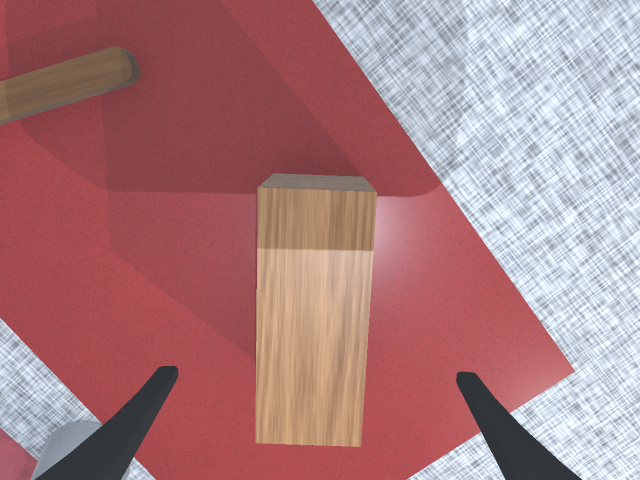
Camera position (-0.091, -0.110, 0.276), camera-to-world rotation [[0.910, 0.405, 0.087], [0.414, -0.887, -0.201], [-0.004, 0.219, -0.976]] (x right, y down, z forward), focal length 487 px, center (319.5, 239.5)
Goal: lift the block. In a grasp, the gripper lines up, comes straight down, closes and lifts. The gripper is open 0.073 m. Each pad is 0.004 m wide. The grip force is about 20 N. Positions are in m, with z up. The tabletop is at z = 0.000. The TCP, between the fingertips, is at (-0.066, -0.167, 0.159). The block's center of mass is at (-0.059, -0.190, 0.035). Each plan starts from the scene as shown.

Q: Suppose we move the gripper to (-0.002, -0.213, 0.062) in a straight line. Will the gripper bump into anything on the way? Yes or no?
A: Yes

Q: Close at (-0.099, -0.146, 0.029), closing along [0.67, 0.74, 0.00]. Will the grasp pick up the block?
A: No

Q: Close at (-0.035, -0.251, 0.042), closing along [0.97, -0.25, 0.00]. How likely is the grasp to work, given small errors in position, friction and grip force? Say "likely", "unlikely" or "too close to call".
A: unlikely

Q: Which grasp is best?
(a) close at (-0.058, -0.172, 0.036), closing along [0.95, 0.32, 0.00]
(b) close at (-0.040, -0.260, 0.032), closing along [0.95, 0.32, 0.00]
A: (a)

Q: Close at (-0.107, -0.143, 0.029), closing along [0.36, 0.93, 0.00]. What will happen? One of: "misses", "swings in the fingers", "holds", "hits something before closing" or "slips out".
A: slips out

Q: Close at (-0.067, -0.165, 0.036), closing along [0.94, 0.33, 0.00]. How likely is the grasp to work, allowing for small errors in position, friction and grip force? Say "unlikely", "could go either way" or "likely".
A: likely
